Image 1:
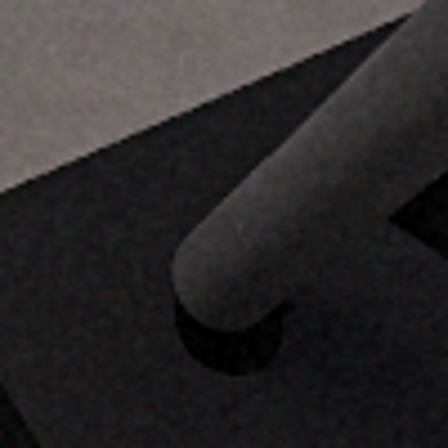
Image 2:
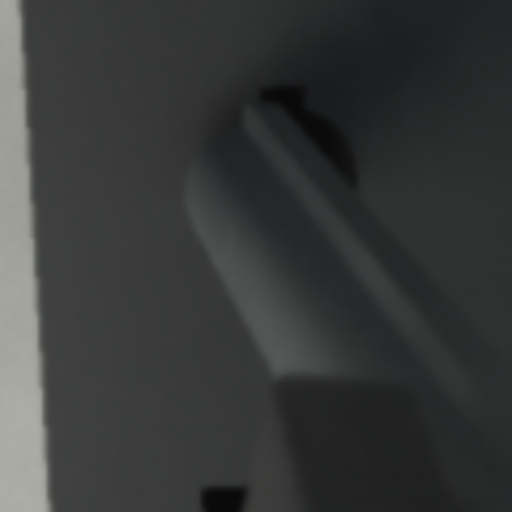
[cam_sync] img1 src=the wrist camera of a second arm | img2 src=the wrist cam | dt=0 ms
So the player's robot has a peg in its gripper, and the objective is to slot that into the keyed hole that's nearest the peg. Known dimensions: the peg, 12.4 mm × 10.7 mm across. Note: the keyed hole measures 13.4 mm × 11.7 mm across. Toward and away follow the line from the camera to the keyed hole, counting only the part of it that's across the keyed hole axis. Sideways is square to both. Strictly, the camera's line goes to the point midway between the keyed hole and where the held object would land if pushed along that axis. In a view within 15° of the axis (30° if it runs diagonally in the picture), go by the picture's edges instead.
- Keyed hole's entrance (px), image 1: (229, 321)
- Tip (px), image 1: (222, 279)
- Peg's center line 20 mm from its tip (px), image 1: (301, 209)
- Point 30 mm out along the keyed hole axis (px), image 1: (337, 189)
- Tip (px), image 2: (250, 190)
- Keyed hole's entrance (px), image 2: (287, 177)
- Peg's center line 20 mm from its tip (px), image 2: (308, 276)
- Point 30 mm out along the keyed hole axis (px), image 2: (345, 312)
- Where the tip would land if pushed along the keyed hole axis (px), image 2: (246, 178)
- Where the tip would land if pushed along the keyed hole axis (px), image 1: (212, 292)
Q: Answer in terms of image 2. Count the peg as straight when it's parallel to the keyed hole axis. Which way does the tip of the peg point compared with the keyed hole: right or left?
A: Left
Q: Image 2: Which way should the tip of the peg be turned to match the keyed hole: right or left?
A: Right
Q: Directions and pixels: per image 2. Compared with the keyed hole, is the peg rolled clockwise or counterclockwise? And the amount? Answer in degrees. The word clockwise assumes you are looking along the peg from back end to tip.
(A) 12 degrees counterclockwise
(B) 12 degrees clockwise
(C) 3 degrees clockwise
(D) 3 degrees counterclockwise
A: B
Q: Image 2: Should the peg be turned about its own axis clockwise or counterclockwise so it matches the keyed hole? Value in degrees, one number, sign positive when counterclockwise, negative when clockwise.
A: 12
